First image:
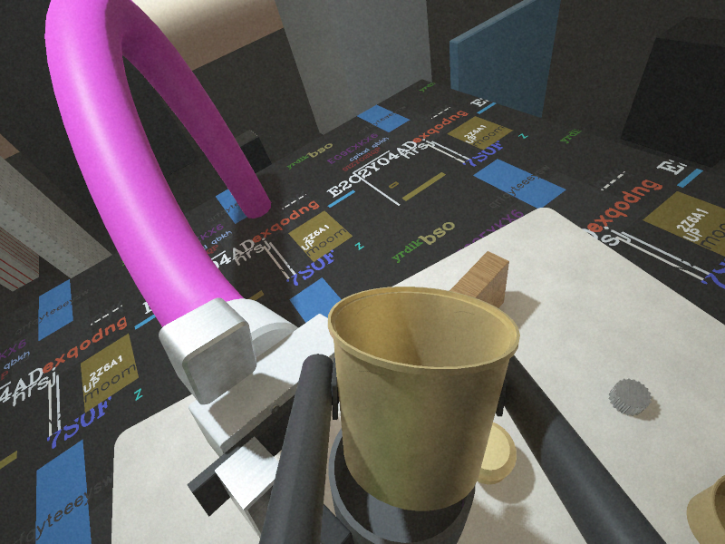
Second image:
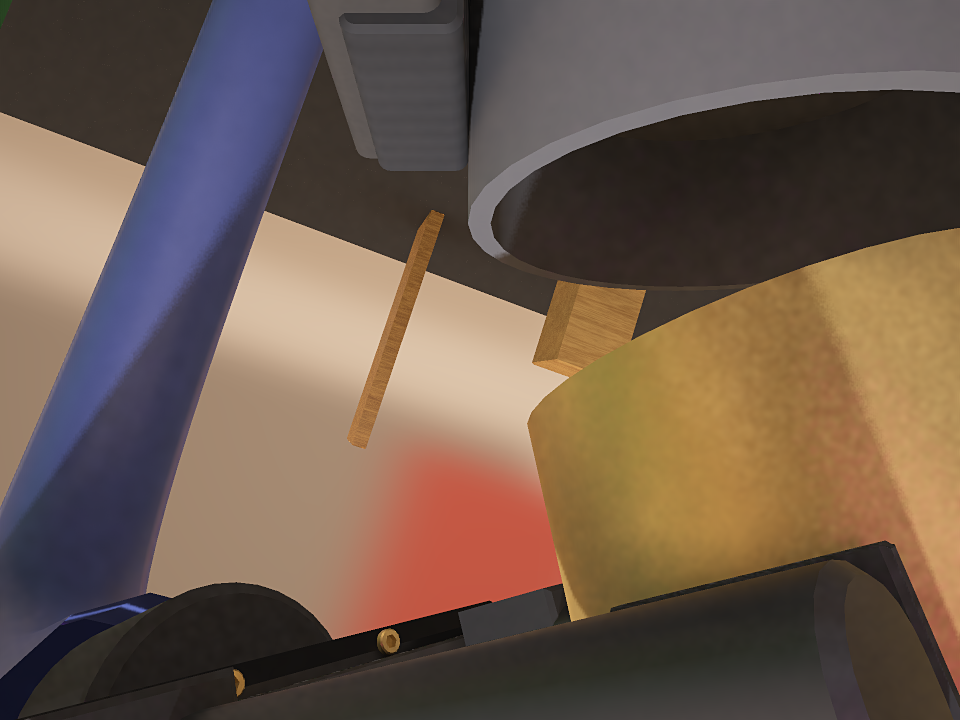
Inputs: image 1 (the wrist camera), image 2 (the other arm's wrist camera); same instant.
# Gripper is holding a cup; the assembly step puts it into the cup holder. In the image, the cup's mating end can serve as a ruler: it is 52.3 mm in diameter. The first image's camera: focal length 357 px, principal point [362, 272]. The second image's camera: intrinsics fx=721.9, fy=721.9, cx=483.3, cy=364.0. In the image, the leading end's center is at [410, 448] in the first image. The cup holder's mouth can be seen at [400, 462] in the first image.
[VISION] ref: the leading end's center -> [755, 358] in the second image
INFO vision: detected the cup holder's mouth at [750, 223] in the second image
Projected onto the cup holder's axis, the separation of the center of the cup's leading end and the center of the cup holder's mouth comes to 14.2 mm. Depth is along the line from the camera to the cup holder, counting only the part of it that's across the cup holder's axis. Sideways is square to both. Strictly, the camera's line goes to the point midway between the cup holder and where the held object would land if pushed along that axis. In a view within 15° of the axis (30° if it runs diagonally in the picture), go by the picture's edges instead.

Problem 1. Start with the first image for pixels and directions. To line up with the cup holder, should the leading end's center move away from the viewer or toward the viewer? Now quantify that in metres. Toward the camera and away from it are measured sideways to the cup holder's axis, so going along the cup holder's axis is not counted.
0.0008 m away

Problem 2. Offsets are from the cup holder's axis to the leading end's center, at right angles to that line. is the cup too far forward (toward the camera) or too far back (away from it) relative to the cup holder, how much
too far forward, 0.8 mm

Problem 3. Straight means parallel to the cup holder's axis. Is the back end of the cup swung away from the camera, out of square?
Yes

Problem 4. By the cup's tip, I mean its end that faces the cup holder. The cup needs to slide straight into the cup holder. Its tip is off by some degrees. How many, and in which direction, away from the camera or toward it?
19 degrees, toward the camera.

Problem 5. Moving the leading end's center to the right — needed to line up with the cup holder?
no

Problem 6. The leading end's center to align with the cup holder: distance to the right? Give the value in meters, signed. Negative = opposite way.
-0.0035
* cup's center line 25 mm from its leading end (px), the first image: [414, 394]
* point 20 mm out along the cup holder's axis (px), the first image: [402, 437]
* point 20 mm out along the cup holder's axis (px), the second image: [759, 408]
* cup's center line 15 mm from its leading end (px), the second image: [812, 490]
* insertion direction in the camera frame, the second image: [0.00, -0.99, 0.14]
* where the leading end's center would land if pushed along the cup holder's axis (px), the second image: [749, 233]
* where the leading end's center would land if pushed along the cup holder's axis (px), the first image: [408, 466]
